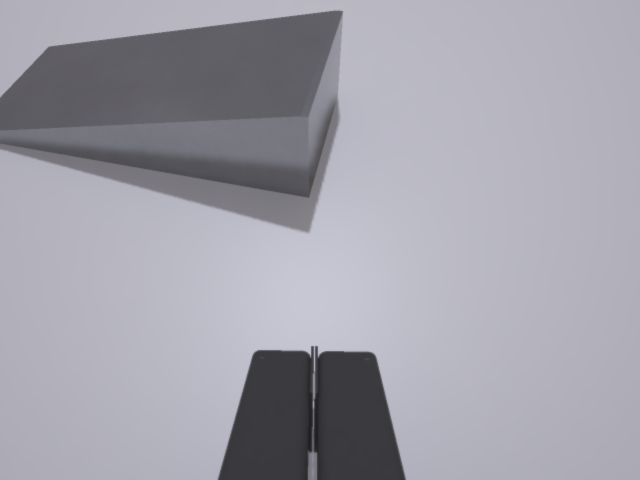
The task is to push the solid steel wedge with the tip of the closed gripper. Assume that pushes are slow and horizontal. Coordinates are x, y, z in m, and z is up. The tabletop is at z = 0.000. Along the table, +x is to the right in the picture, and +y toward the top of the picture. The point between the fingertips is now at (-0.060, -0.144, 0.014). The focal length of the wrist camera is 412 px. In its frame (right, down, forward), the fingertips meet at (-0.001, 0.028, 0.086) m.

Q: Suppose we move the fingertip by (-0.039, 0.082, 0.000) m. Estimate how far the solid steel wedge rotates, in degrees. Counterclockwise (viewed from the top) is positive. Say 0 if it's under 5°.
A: 0
